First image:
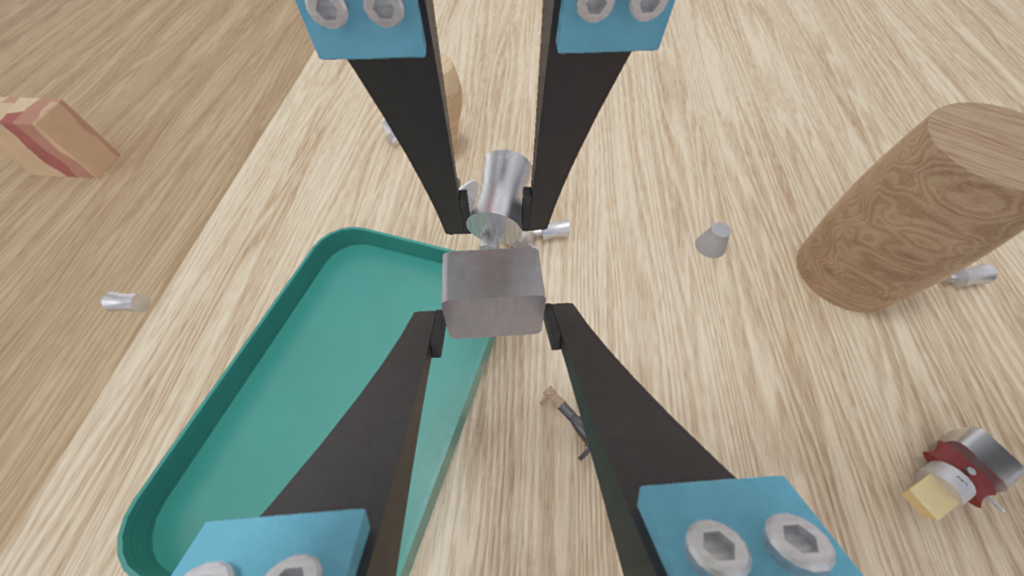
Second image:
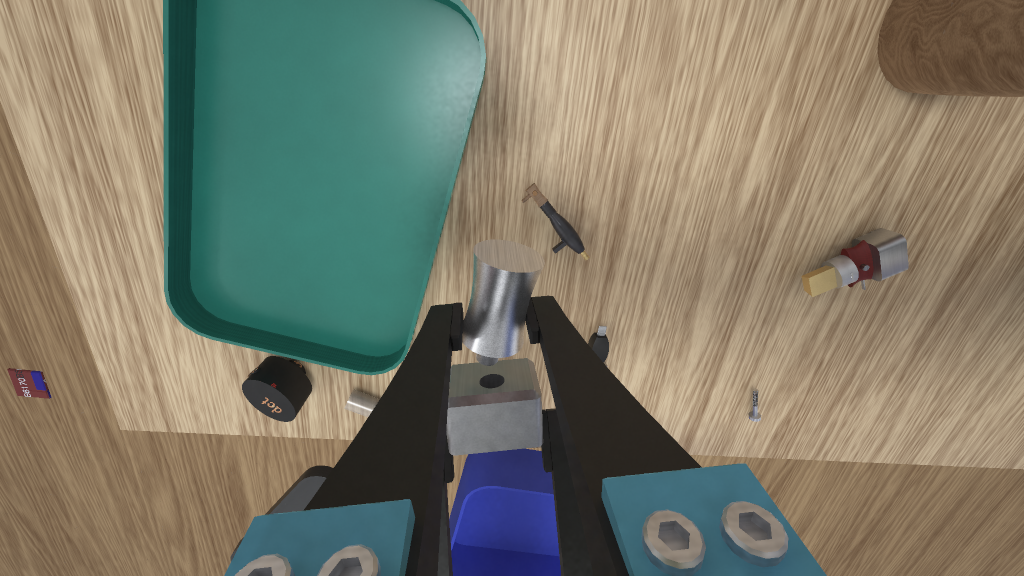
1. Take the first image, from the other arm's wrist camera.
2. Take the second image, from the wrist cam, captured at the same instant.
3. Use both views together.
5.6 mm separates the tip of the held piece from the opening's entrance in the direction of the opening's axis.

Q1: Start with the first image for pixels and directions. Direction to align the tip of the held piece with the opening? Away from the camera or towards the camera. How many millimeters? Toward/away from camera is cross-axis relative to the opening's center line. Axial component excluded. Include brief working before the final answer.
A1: The first image: tip at [489, 250], opening at [492, 262]
The second image: tip at [486, 358], opening at [492, 380]
Let g be the gap along the axis, d the offset away from the first image's camera, and s the offset to the right in the first image
s ≈ -0.8 mm
In the first image it looks 3.3 mm out along the axis: 0.78 g - 0.63 d = 3.3
In the second image it looks 5.6 mm out along the axis: 0.84 g + 0.54 d - 0.01 s = 5.6
Solving: g = 5.6 mm, d = 1.7 mm
So: Towards, 1.7 mm

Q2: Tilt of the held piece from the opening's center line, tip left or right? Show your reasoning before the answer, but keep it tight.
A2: Tip at [489, 250]
20 mm back along its center line: [502, 192]
If it were straight, that would be at [486, 200]
The difference has a component of 16.1 px right
At about 3.34 px/mm, that's 16.1 / 3.34 = 4.8 mm
Its rear end leans asin(4.8 / 20) = 14° that way, so its tip points left
So: Left

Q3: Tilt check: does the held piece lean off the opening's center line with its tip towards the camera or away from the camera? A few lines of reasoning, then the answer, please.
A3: Tip at [489, 250]
20 mm back along its center line: [502, 192]
If it were straight, that would be at [486, 200]
The difference has a component of 8.9 px towards the camera
At about 2.54 px/mm, that's 8.9 / 2.54 = 3.5 mm
Its rear end leans asin(3.5 / 20) = 10° that way, so its tip points away from the camera
So: Away
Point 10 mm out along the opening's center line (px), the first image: [491, 234]
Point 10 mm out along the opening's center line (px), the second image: [488, 345]
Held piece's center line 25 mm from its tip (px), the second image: [505, 272]
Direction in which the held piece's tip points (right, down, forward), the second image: [-0.20, 0.85, 0.48]
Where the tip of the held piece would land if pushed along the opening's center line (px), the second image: [488, 377]
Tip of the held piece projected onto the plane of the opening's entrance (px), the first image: [489, 266]

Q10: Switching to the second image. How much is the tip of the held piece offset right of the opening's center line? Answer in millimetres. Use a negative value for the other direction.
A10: -0.8

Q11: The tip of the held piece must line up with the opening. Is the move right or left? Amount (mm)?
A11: Right, 0.8 mm
